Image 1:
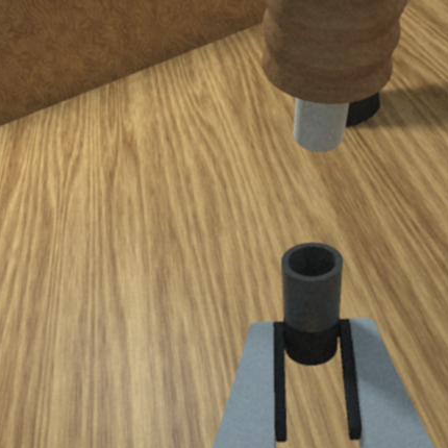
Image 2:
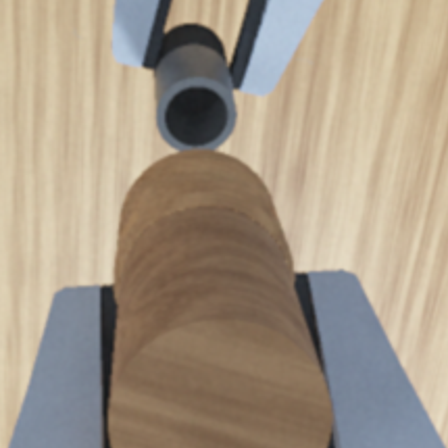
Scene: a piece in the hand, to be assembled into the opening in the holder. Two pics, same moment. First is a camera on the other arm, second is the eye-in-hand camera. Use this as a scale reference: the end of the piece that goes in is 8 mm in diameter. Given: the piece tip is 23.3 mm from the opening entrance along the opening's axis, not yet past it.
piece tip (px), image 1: [318, 136]
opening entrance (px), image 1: [311, 261]
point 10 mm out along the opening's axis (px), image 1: [312, 215]
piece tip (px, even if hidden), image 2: [194, 200]
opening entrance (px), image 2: [196, 116]
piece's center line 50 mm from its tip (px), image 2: [211, 349]
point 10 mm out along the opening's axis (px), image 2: [199, 145]
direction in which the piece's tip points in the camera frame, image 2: [0.04, -0.42, 0.91]
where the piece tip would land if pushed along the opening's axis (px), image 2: [186, 127]
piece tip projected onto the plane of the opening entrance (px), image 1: [316, 254]
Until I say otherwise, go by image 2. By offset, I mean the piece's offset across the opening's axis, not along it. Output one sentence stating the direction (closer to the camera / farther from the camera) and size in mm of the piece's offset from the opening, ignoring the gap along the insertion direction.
The piece is 1.3 mm farther from the camera.
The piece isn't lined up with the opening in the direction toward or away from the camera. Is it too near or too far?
Too far
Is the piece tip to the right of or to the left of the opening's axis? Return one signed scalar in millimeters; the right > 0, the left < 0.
-1.5
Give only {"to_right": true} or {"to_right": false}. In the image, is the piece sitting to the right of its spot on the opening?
{"to_right": false}
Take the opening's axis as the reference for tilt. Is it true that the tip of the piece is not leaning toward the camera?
Yes
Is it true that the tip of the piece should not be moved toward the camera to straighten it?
No
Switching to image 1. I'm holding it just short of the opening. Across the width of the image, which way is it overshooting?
To the right.
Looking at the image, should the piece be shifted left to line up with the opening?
Yes
